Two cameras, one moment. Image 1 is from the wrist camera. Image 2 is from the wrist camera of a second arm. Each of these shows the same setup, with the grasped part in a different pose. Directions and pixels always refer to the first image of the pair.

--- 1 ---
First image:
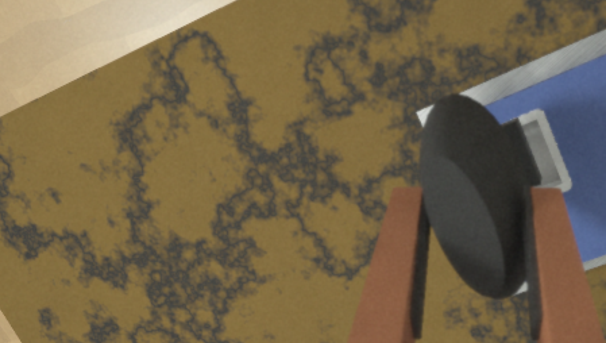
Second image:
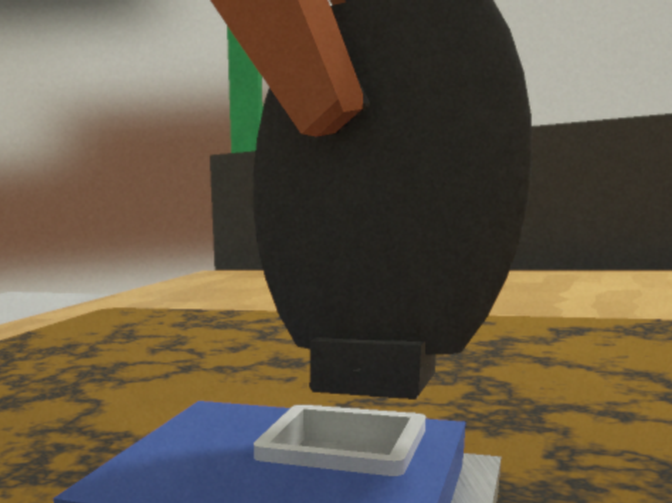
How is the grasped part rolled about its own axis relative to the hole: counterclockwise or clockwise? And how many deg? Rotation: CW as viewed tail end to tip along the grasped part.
clockwise, 0.5°
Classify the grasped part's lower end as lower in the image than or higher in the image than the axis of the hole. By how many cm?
higher, 0.41 cm
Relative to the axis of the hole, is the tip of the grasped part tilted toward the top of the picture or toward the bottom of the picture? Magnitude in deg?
up, 0.9°
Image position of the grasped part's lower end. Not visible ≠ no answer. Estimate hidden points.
(500, 158)
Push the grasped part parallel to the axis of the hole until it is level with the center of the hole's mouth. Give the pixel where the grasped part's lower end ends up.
(502, 153)
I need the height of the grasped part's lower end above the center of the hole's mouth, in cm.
0.98 cm

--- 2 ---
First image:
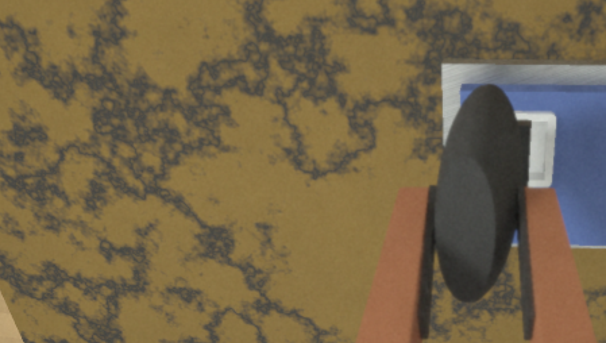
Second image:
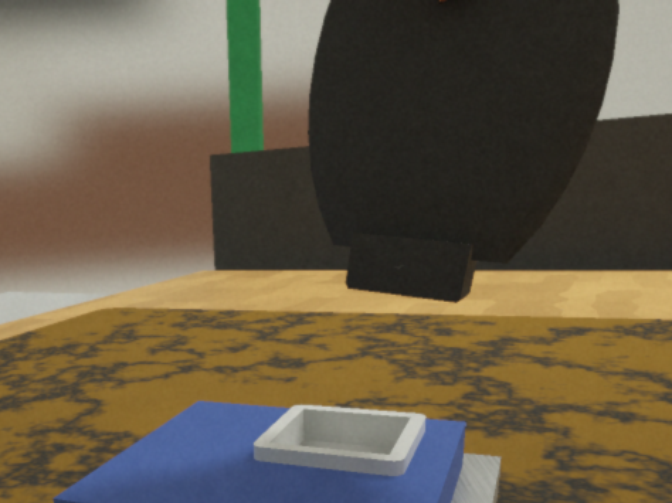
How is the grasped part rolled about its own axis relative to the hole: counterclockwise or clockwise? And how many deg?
0.0°
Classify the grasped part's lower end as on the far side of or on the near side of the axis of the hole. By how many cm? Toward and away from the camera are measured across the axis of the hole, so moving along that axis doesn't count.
near side, 1.26 cm
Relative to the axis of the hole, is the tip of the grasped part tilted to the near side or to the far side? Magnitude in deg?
far side, 7.7°
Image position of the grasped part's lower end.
(498, 149)
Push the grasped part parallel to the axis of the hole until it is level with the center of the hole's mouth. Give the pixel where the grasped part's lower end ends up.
(498, 122)
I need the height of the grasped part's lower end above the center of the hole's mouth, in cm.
2.95 cm

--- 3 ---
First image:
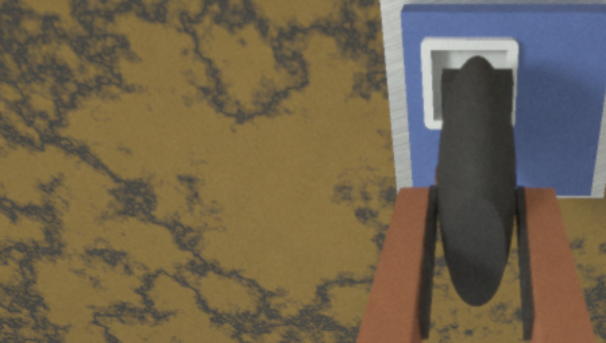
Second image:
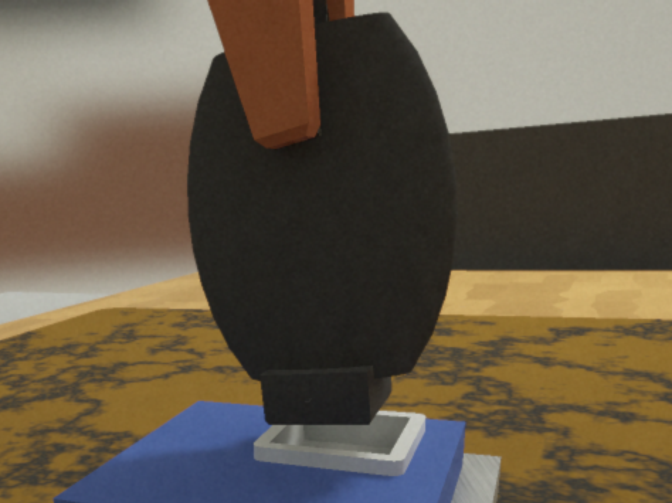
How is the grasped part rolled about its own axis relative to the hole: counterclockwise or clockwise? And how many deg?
counterclockwise, 0.1°
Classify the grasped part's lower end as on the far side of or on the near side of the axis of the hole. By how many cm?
far side, 0.19 cm
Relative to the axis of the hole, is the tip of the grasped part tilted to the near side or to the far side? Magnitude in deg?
near side, 5.3°
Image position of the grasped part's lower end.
(477, 98)
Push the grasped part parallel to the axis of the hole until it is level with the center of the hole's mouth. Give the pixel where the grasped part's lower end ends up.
(477, 92)
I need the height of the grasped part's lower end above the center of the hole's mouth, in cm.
0.52 cm

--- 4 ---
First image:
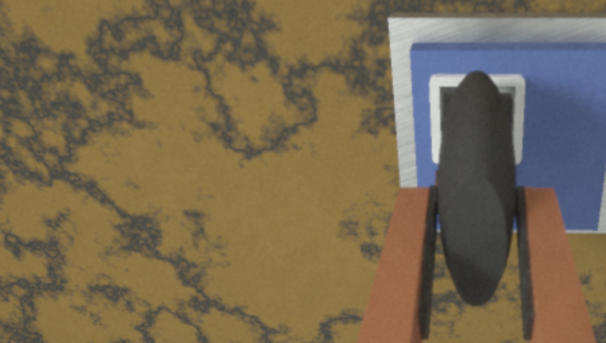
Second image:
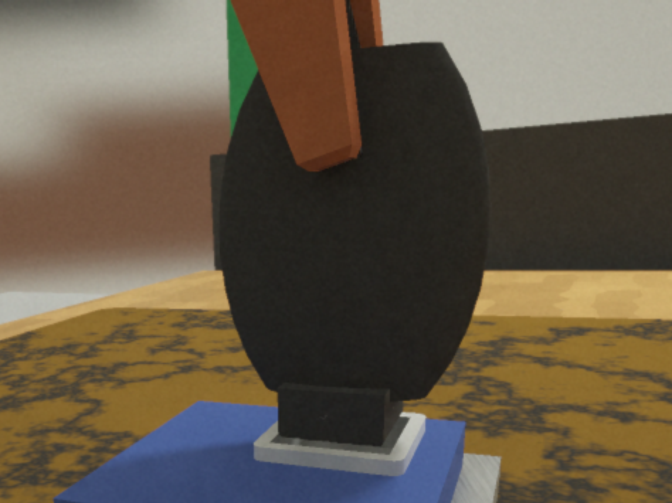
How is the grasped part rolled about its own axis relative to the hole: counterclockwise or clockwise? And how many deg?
0.0°
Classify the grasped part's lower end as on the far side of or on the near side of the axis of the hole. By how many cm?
0.00 cm
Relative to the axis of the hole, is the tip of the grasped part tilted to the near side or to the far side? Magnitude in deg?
0.0°
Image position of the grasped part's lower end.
(477, 123)
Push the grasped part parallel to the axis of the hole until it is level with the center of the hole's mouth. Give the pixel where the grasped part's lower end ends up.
(477, 122)
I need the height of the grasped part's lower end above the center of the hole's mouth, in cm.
0.08 cm
